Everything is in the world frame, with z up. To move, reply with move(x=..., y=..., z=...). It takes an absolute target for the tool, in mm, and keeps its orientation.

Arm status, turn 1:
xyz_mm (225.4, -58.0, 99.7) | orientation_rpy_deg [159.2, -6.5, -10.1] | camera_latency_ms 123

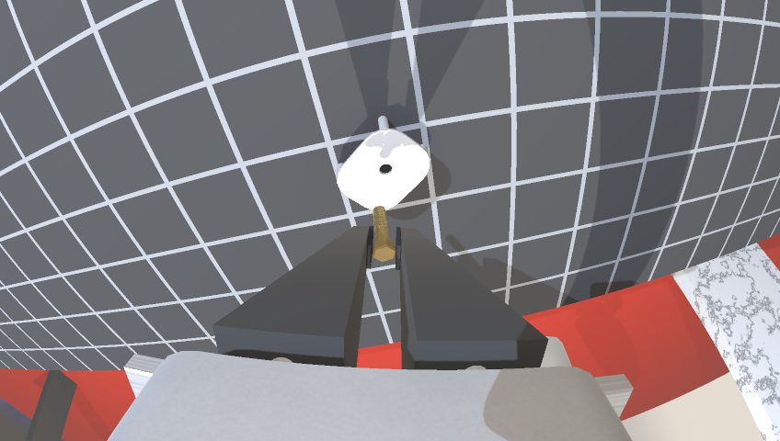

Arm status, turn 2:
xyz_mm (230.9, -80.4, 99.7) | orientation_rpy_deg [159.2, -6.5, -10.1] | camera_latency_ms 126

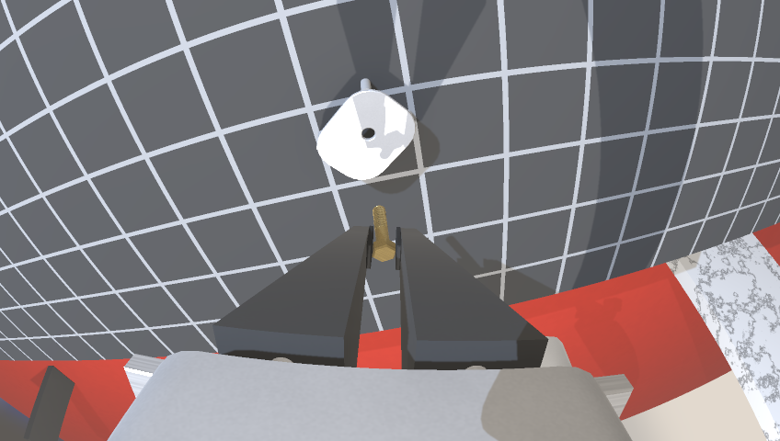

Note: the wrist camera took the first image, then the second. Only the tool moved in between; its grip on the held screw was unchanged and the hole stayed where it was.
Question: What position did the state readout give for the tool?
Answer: (230.9, -80.4, 99.7)
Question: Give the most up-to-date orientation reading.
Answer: [159.2, -6.5, -10.1]
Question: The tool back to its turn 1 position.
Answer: move(x=225.4, y=-58.0, z=99.7)
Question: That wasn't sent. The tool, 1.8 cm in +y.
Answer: move(x=230.9, y=-62.4, z=99.7)
